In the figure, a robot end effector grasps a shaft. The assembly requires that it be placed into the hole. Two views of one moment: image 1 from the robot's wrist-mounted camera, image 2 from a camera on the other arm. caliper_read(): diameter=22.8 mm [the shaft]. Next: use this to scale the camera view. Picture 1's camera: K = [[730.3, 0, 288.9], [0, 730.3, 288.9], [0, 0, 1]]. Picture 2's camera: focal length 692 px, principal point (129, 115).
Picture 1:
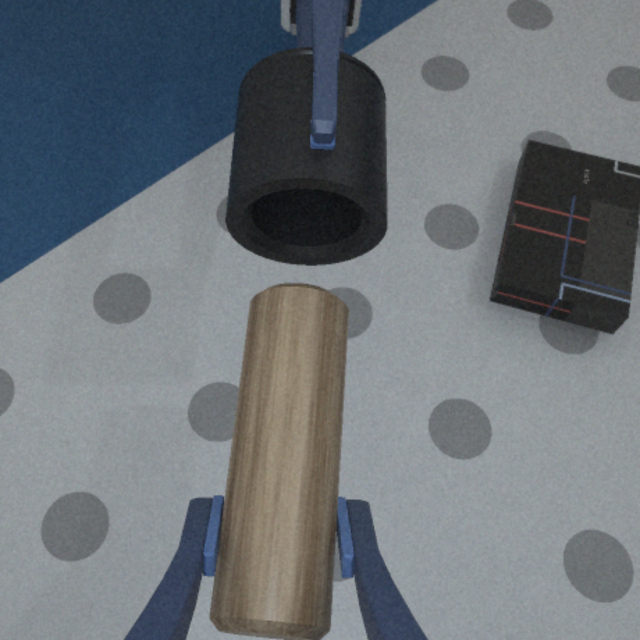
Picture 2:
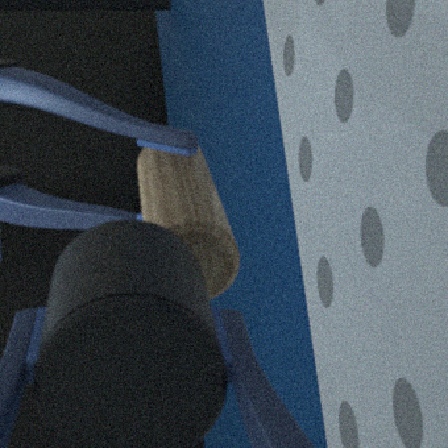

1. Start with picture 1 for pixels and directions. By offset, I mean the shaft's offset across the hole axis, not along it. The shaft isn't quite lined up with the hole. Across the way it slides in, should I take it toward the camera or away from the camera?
toward
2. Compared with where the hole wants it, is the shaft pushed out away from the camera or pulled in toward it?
Pushed out
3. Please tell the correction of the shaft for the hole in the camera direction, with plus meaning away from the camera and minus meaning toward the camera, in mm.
-16.4 mm
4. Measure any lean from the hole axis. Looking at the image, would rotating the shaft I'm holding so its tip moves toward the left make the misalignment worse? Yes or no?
No
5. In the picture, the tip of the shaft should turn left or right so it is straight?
left
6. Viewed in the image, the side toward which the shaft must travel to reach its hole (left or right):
Right
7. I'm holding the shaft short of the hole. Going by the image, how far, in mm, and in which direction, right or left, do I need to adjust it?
0.6 mm, right
